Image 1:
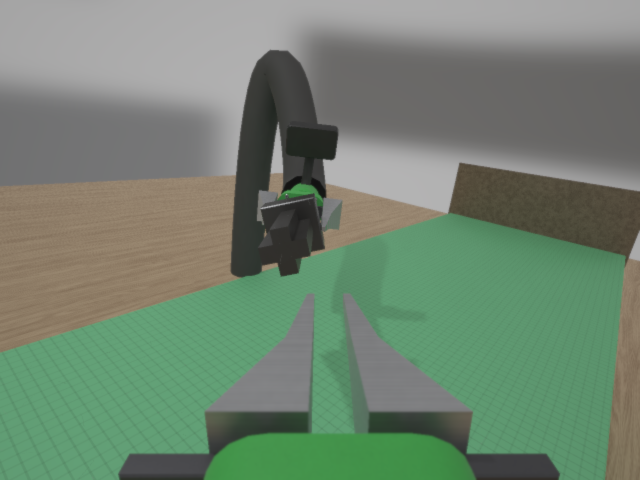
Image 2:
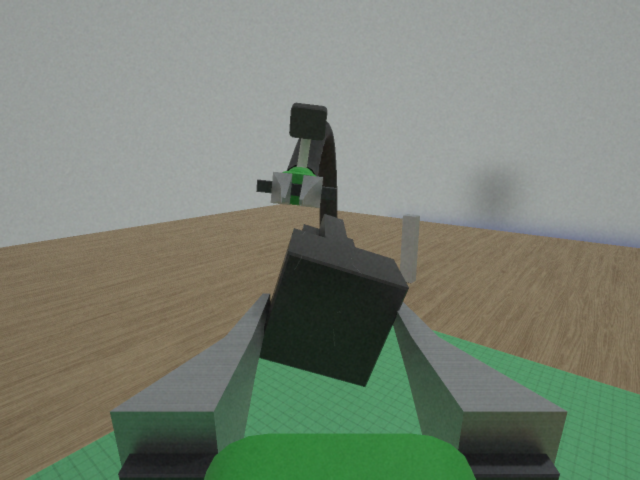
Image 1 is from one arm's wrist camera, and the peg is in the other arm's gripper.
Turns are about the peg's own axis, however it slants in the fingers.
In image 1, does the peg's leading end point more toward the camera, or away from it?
toward
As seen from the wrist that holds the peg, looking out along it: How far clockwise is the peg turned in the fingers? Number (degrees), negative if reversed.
18
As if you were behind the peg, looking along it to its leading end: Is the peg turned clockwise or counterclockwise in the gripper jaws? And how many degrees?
clockwise, 18°
